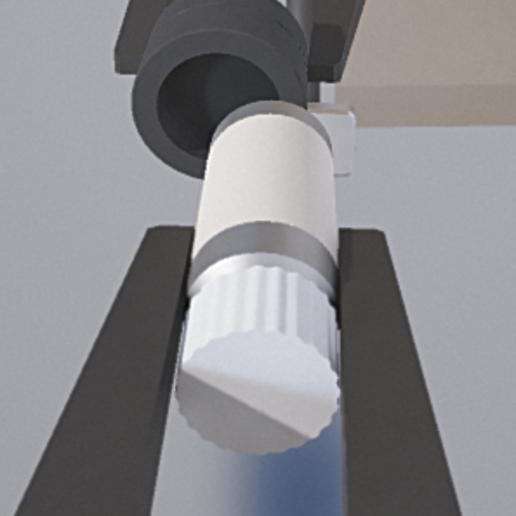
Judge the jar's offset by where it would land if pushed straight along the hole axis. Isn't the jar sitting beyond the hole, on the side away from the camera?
No
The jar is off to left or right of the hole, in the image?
Right
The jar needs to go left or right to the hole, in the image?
Left
